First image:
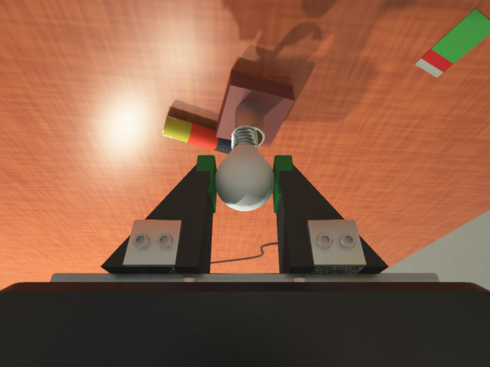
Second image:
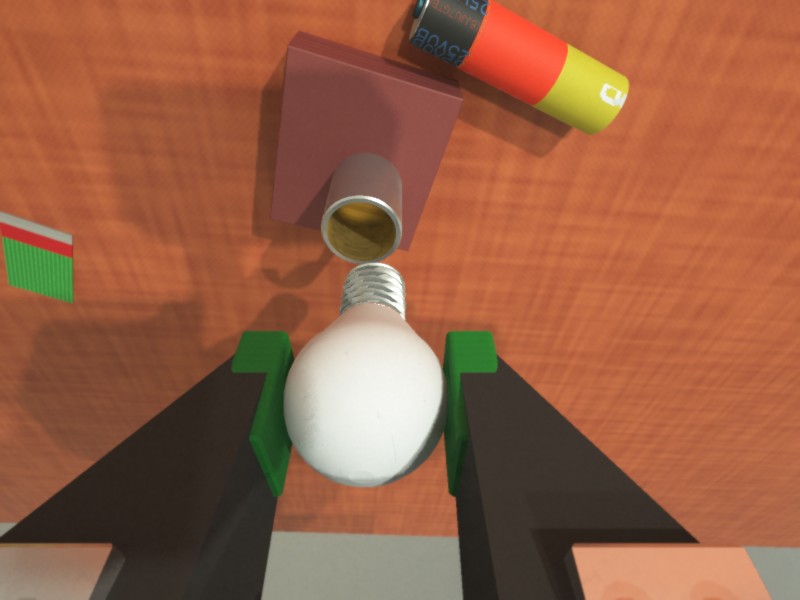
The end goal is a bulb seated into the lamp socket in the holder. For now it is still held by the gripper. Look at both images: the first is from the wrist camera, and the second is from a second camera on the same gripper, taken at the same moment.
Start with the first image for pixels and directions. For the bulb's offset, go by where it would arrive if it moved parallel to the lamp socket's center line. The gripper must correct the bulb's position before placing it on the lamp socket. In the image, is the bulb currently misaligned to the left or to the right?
To the left
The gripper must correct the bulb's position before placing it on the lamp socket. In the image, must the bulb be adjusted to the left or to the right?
To the right
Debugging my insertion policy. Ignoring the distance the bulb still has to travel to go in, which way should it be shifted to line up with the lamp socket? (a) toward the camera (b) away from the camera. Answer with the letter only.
b
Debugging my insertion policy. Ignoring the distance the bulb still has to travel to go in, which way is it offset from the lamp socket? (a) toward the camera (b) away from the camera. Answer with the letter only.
a
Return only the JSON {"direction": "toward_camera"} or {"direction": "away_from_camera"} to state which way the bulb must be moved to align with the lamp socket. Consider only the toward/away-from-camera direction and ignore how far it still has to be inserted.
{"direction": "away_from_camera"}
